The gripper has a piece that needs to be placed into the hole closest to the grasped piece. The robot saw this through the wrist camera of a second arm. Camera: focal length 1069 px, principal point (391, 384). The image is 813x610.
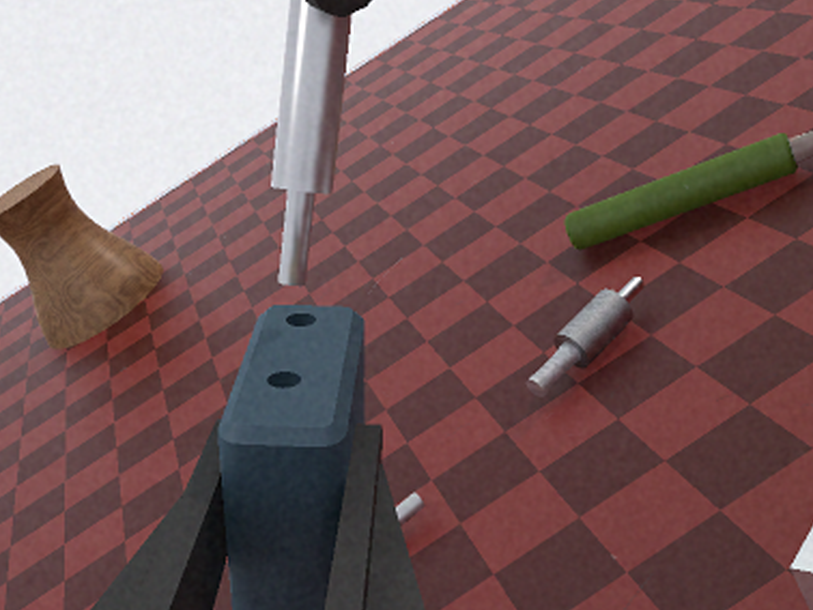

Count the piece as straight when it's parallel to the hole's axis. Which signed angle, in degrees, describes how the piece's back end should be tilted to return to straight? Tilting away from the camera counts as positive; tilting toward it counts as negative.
-17.9°
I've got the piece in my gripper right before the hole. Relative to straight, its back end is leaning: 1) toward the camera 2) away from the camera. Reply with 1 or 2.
2
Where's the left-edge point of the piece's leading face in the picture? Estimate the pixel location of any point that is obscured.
(278, 282)
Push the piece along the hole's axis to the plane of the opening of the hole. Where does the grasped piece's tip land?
(293, 322)
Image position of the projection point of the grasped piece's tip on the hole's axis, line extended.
(299, 281)
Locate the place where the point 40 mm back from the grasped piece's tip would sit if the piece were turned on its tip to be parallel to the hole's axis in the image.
(282, 23)
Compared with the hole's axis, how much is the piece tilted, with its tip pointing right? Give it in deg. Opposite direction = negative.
-8.0
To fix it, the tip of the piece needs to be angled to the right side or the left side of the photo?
It needs to be angled to the right side.
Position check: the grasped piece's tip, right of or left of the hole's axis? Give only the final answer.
Left
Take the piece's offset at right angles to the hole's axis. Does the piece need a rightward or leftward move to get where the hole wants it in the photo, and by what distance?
Rightward, 1.3 mm
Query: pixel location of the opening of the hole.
(300, 319)
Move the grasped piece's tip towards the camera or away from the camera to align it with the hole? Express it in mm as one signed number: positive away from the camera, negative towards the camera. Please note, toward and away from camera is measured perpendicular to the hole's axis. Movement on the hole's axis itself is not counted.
0.8
